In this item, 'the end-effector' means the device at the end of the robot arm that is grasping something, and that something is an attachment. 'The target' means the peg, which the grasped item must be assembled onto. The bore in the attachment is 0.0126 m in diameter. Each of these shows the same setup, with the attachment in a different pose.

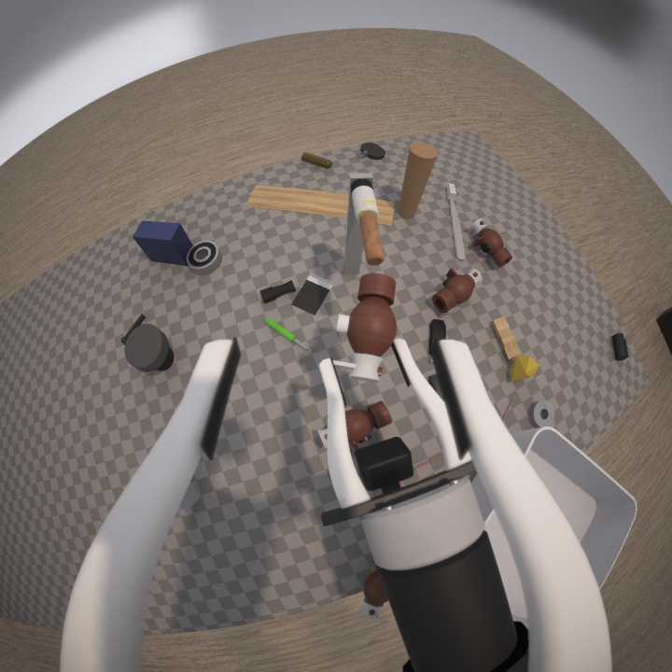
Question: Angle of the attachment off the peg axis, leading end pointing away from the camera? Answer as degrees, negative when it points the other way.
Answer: -5
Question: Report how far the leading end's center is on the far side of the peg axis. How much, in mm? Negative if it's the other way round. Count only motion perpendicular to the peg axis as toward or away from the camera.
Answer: 2
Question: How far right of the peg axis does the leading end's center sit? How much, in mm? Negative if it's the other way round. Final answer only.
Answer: 0
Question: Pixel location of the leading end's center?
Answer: x=378, y=280
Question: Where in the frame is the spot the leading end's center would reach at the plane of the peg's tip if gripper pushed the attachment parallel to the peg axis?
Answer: x=375, y=263

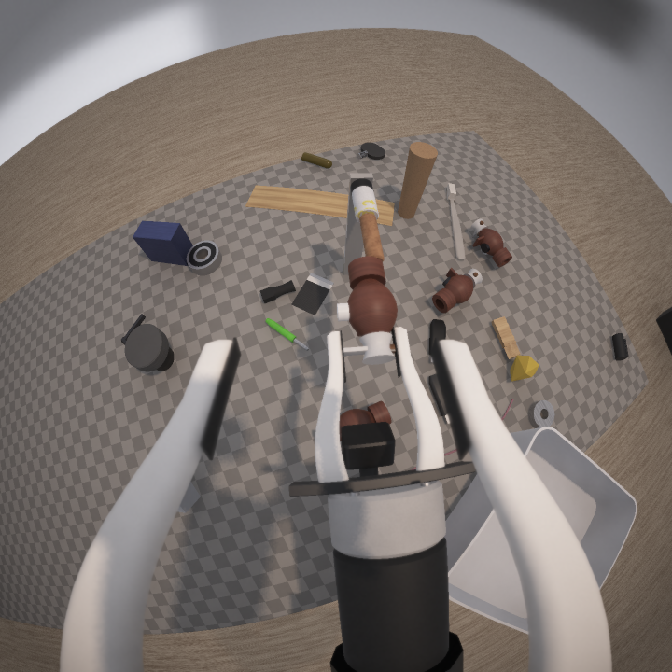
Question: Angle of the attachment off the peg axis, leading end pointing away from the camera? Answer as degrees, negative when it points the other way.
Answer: 0
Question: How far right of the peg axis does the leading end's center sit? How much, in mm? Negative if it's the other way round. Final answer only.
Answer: -7
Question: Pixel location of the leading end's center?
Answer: x=365, y=266
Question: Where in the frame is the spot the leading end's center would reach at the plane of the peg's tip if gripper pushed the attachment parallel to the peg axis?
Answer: x=364, y=262

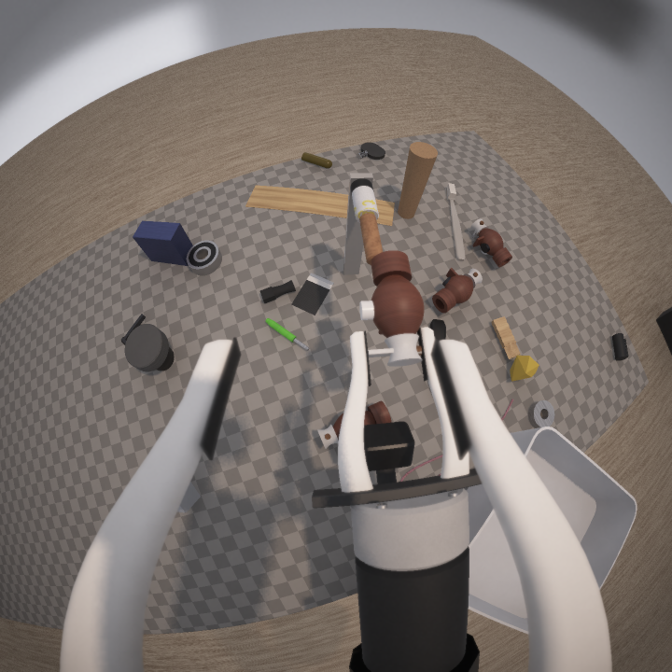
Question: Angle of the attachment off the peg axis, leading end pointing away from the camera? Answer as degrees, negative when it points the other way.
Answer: -3
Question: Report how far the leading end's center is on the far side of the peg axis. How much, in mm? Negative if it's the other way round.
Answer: -12
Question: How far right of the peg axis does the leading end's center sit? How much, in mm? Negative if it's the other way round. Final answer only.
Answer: 9
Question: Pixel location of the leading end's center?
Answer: x=389, y=260
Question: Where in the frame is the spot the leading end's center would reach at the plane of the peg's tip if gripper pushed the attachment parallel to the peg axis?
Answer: x=387, y=249
